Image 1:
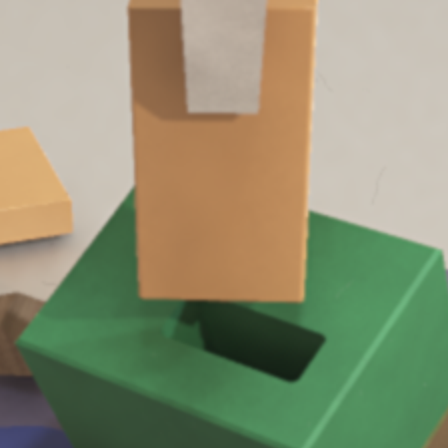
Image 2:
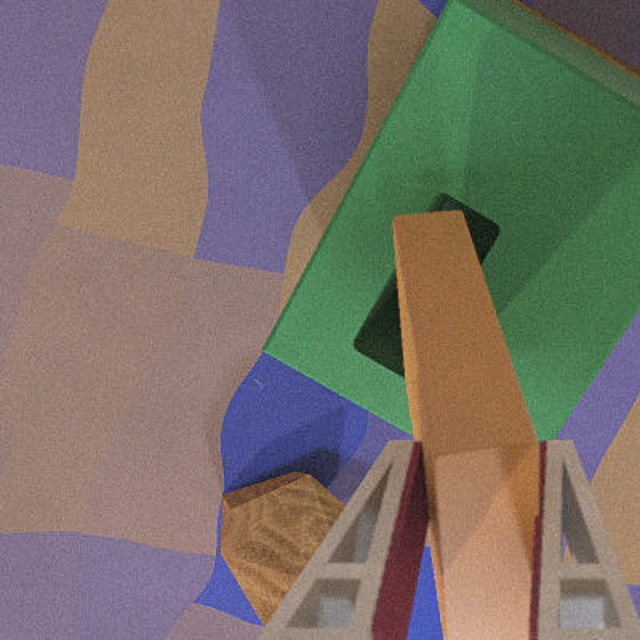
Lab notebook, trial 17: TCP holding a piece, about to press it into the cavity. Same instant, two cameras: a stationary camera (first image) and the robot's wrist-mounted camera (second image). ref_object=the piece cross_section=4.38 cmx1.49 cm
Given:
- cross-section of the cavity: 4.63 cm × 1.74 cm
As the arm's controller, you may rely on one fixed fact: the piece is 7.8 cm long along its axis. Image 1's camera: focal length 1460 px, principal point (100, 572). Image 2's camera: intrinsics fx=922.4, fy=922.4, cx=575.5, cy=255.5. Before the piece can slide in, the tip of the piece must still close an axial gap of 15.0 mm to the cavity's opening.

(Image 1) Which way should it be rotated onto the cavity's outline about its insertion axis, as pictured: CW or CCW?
CW
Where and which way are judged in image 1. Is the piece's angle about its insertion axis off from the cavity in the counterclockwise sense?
Yes.
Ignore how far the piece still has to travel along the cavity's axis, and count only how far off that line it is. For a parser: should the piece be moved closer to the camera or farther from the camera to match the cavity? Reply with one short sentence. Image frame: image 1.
It should be moved closer to the camera.
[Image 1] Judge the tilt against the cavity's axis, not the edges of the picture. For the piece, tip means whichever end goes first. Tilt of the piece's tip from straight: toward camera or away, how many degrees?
Toward, 14°
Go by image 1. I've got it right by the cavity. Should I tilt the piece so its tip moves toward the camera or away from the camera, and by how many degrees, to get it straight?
Tip away from the camera, 14°
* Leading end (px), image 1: (222, 285)
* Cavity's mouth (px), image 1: (241, 334)
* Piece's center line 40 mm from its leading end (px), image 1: (222, 147)
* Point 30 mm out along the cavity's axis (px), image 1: (216, 263)
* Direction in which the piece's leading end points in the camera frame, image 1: [0.05, 0.73, 0.68]
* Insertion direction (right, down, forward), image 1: [0.30, 0.48, 0.82]
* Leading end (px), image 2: (433, 301)
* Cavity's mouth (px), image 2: (424, 288)
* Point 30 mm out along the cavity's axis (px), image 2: (392, 333)
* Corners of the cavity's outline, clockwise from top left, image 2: (438, 189), (503, 227), (411, 382), (349, 347)
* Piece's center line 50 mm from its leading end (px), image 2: (464, 443)
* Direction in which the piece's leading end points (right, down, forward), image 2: [-0.24, -0.46, 0.85]
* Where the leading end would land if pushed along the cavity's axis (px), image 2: (446, 281)
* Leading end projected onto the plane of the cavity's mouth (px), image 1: (234, 320)
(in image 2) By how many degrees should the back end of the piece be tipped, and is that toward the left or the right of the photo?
18°, toward the left.
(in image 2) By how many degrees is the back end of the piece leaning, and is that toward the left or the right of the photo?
18°, toward the right.
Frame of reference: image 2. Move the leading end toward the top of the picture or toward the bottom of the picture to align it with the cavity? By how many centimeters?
Down, 0.21 cm
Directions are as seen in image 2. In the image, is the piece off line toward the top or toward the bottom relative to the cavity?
Toward the top
